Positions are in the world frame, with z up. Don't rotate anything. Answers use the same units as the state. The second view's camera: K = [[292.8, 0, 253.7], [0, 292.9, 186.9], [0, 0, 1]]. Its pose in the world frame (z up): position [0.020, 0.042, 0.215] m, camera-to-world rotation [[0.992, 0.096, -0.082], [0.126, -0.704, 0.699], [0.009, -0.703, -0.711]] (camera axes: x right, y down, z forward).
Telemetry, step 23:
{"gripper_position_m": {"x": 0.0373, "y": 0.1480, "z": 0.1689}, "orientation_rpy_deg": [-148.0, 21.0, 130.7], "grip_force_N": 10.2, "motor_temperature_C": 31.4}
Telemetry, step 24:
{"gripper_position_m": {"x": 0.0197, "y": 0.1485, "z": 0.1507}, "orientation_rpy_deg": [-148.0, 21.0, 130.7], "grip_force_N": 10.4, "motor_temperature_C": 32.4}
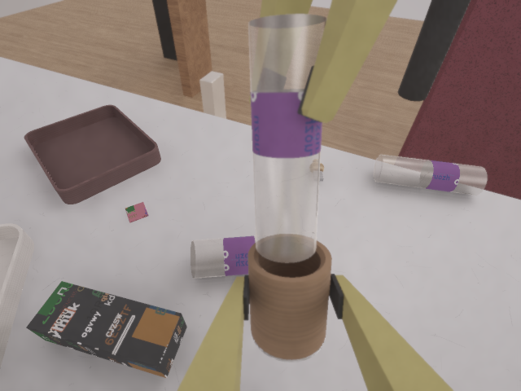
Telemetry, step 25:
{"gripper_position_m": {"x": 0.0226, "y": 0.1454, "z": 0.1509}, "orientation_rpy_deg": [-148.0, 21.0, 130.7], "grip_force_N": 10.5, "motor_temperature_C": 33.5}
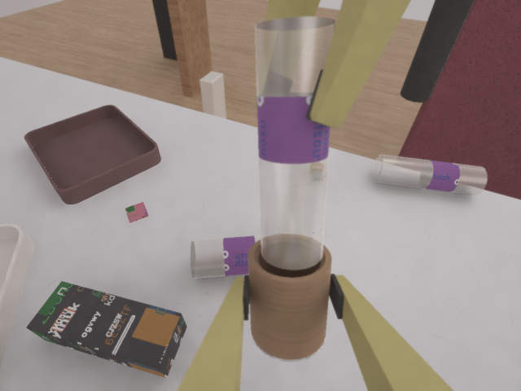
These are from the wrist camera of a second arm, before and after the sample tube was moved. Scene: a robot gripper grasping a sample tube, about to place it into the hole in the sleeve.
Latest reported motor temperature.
33.5 C

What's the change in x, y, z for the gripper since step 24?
{"x": 0.0029, "y": -0.0031, "z": 0.0002}

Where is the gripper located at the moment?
{"x": 0.0226, "y": 0.1454, "z": 0.1509}
